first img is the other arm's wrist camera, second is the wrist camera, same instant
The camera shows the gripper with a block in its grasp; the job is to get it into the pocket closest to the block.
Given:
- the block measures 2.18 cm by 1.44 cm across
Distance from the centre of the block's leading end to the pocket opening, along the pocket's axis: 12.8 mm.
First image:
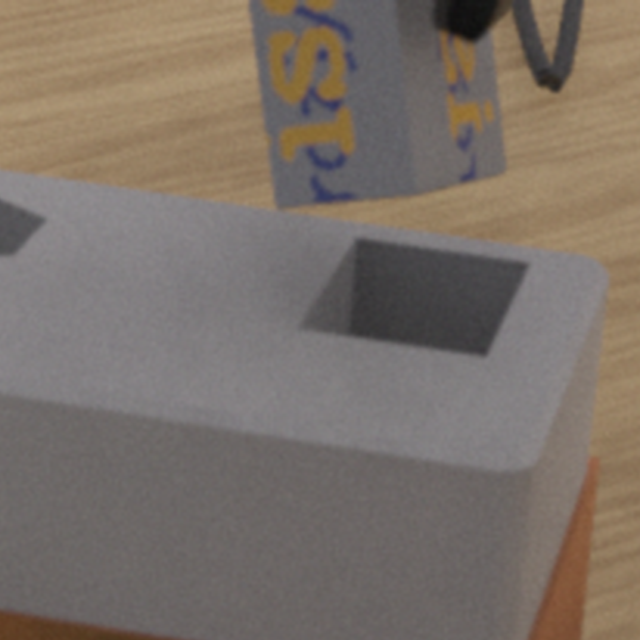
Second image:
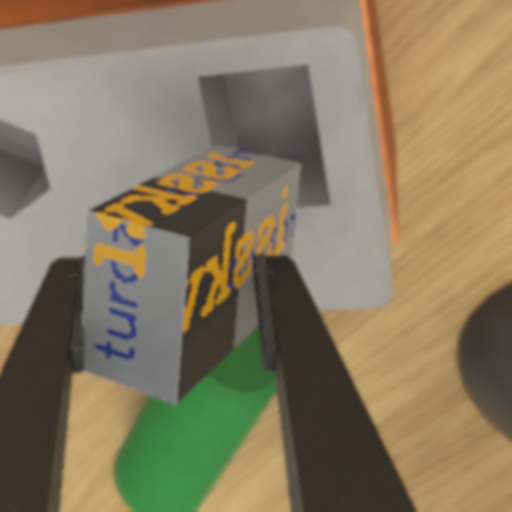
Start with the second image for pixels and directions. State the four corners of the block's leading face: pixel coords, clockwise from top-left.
x=216, y=144, x=301, y=162, x=288, y=296, x=206, y=272

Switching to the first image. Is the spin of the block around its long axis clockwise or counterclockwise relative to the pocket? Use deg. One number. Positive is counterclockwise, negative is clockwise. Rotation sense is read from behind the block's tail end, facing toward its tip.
-12

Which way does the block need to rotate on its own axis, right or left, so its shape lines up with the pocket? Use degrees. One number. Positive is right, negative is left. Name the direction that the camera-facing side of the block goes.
12

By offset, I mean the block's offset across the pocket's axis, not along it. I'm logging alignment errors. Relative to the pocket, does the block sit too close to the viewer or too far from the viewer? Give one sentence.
It sits too close to the viewer.

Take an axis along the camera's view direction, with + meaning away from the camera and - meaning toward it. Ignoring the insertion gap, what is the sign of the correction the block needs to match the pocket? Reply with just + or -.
+

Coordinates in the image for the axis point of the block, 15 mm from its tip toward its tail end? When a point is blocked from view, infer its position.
x=374, y=26

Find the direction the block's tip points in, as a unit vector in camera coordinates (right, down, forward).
[0.12, 0.95, 0.28]

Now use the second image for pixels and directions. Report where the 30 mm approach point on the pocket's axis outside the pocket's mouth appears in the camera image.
x=240, y=237

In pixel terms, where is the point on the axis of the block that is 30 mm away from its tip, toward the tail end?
x=161, y=285

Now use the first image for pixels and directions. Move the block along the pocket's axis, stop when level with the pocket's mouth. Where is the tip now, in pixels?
x=385, y=318

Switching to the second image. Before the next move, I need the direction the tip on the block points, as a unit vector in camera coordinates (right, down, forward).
[0.47, -0.14, 0.87]

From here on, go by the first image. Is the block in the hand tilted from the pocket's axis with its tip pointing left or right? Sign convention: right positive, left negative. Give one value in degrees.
11

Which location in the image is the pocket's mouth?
x=418, y=294

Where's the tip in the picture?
x=394, y=191

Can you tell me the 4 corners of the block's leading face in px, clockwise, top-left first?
x=275, y=209, x=373, y=187, x=507, y=174, x=417, y=196

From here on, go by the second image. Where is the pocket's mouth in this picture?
x=265, y=141

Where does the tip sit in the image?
x=252, y=219

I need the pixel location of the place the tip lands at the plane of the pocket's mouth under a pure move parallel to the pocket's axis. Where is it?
x=261, y=181

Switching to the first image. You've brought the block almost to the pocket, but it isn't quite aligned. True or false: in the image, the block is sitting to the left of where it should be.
True

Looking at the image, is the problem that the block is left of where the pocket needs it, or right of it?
It's left of it.

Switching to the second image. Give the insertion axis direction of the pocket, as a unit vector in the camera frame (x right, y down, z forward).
[0.20, -0.36, 0.91]

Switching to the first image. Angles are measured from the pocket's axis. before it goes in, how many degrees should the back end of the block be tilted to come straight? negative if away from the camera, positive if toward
+17°

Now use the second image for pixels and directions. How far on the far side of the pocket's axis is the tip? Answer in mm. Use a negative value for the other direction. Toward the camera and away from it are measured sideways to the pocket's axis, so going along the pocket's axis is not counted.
7.4
